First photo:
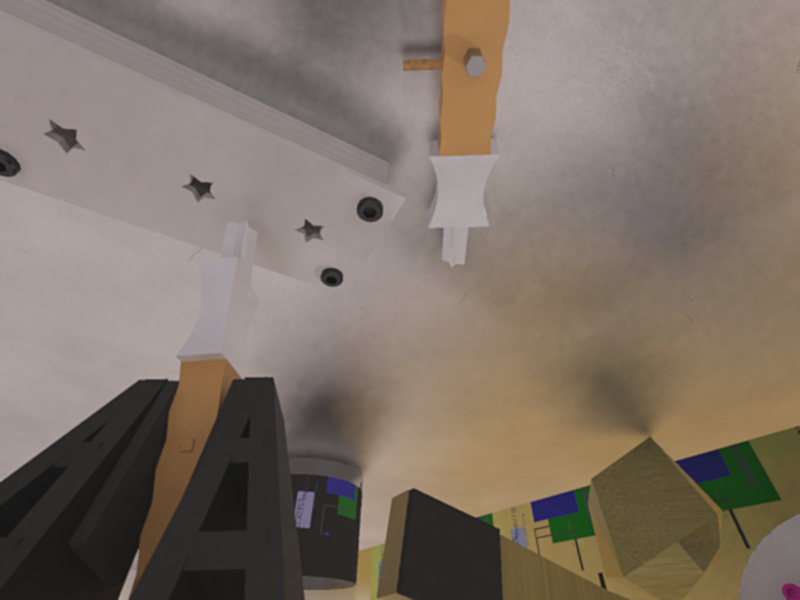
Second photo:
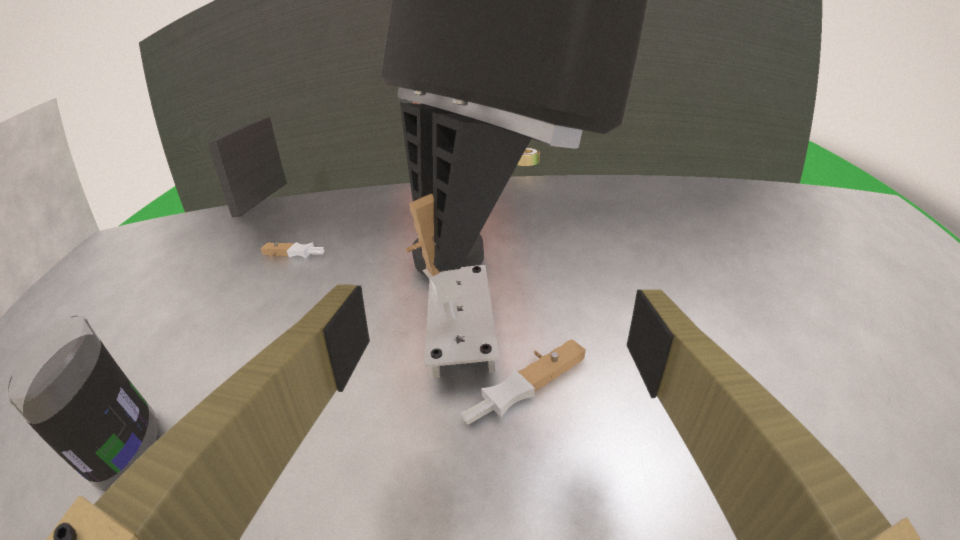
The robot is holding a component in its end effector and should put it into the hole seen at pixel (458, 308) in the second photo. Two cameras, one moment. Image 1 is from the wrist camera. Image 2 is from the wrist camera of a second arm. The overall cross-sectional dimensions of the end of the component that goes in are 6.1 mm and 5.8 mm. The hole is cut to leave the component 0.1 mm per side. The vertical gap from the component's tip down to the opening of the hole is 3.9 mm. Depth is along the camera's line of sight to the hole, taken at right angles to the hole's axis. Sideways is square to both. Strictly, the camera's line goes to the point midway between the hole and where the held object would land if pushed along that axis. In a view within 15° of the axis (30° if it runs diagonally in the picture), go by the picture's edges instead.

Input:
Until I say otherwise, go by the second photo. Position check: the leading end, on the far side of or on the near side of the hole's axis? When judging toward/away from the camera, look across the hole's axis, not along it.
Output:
near side

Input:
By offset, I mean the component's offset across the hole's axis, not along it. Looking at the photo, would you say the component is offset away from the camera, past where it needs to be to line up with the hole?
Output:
No

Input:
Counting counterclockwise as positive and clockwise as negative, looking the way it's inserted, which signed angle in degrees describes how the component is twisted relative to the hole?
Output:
27°

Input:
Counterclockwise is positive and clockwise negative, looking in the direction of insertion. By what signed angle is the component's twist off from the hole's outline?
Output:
+27°

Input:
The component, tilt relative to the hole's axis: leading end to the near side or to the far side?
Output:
far side

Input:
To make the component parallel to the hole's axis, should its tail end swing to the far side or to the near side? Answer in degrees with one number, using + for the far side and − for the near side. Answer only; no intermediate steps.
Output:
8
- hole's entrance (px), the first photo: (199, 189)
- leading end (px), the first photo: (241, 229)
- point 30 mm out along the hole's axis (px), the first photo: (132, 303)
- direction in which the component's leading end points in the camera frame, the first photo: [-0.09, -0.82, 0.56]
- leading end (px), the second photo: (452, 315)
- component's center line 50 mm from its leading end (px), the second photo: (432, 235)
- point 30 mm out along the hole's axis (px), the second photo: (451, 260)
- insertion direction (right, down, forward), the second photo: [0.08, 0.83, 0.55]
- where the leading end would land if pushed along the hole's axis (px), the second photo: (453, 321)
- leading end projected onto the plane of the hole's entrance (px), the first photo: (246, 217)

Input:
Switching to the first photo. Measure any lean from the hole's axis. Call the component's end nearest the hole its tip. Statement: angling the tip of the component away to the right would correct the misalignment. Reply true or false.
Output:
true
